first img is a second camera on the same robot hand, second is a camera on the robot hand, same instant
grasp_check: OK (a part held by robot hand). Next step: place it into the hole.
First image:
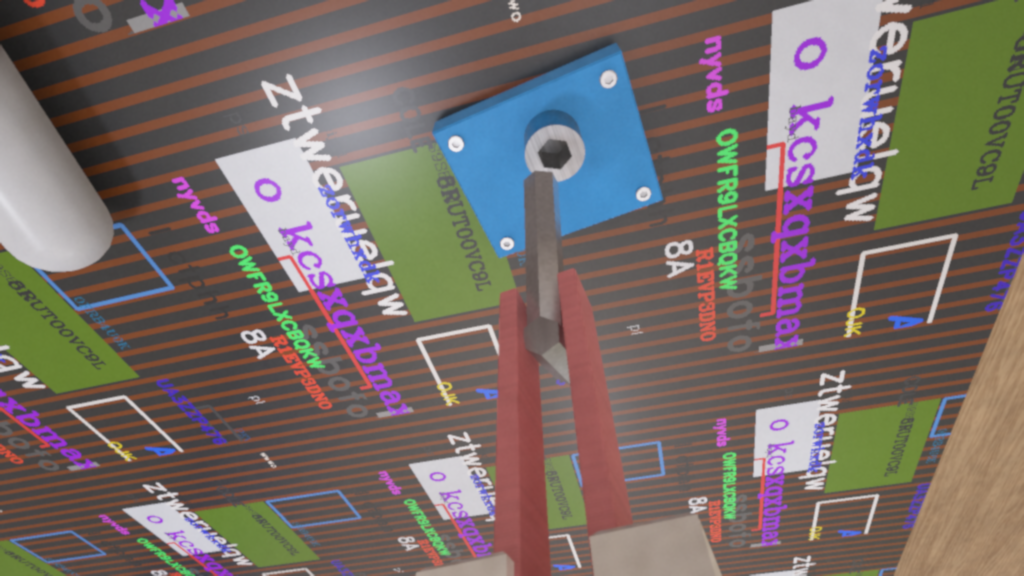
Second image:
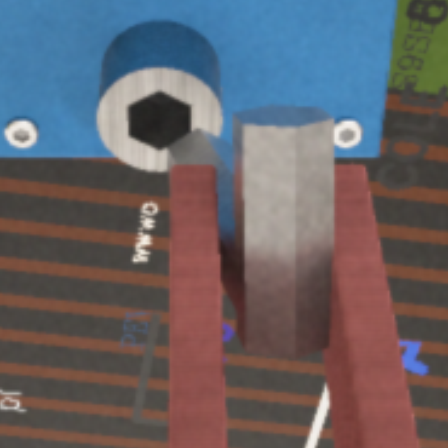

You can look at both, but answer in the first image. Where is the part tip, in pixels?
(540, 179)
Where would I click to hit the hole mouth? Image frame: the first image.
(554, 154)
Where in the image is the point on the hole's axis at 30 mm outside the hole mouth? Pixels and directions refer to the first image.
(563, 205)
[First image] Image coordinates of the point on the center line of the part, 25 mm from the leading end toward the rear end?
(544, 257)
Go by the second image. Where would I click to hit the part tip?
(198, 161)
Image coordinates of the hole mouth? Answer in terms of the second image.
(159, 121)
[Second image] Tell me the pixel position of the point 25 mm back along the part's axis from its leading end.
(235, 219)
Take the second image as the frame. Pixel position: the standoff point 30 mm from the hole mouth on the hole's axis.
(156, 267)
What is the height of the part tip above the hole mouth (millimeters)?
10
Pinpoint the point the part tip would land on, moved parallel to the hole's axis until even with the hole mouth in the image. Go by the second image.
(197, 116)
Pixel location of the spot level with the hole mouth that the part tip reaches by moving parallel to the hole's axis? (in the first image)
(539, 163)
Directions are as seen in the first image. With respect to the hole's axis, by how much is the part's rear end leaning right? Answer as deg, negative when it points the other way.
-3
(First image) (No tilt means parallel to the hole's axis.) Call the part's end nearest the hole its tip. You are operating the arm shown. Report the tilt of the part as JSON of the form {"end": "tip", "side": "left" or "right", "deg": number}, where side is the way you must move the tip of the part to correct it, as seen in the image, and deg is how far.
{"end": "tip", "side": "left", "deg": 3}
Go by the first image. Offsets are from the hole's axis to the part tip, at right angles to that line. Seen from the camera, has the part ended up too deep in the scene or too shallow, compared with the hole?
Too deep
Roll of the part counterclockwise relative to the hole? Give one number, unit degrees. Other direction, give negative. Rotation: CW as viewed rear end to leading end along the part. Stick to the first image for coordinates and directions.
0
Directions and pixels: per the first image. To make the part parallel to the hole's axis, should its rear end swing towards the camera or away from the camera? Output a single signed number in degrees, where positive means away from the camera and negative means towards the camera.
-23
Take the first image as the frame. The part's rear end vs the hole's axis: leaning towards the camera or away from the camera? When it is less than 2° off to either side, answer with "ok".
Away
